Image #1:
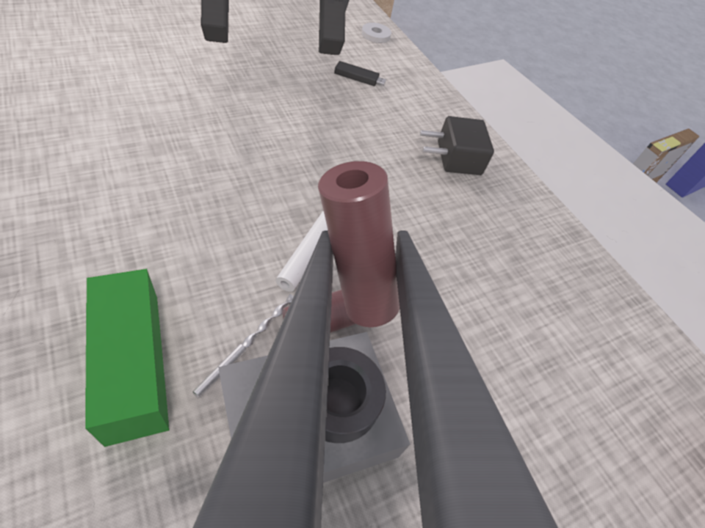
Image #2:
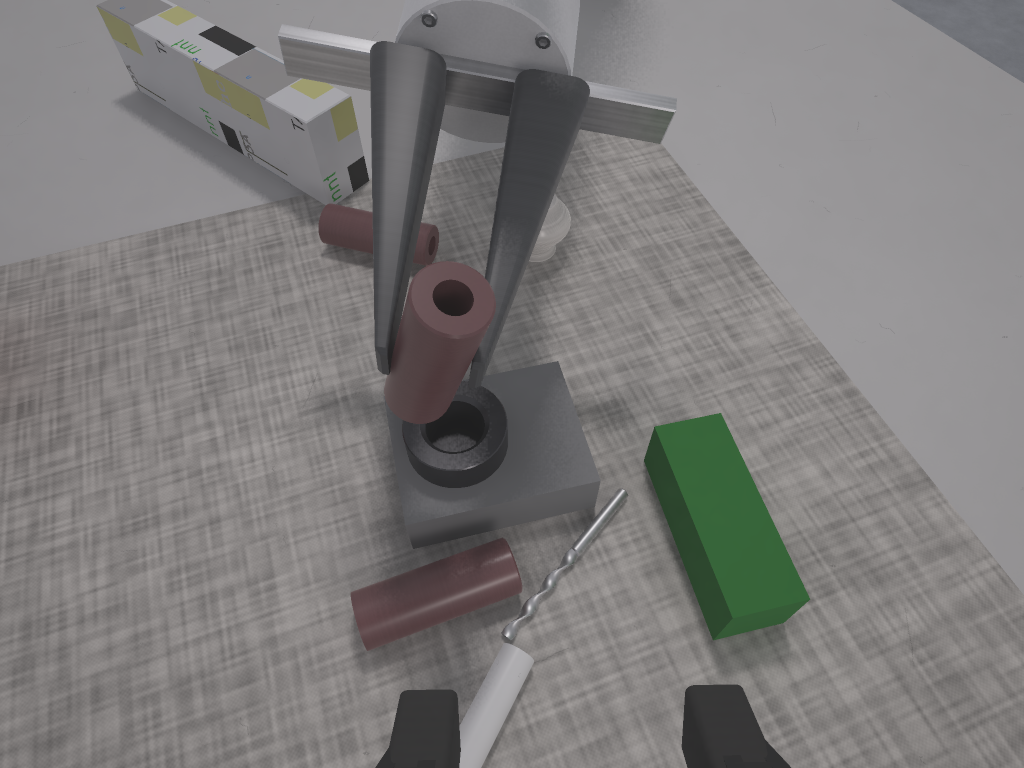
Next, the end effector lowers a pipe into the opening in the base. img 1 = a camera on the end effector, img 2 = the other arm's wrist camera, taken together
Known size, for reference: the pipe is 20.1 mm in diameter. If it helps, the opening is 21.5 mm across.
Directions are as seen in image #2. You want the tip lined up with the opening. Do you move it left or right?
Right
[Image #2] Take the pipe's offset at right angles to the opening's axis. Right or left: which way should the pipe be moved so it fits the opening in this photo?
right
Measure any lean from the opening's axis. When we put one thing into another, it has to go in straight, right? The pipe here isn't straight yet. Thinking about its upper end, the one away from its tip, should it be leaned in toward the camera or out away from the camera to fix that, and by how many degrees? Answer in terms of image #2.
Out away from the camera, 14 degrees.
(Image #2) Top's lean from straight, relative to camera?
14° toward the camera.
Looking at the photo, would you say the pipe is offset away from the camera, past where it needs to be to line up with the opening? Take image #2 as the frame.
No
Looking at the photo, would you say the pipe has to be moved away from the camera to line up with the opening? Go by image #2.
Yes
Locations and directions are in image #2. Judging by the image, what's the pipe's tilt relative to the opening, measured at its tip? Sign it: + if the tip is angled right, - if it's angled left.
-13°
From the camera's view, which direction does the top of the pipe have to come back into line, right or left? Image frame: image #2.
Left
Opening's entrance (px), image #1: (341, 387)
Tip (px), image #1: (372, 305)
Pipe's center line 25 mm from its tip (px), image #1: (364, 256)
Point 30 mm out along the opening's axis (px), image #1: (352, 356)
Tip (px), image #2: (418, 392)
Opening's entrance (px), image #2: (454, 423)
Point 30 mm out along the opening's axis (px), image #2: (447, 374)
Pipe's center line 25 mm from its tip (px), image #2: (431, 355)
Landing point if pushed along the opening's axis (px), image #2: (432, 459)
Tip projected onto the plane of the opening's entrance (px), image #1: (355, 354)
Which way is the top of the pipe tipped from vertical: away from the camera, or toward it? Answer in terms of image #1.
away
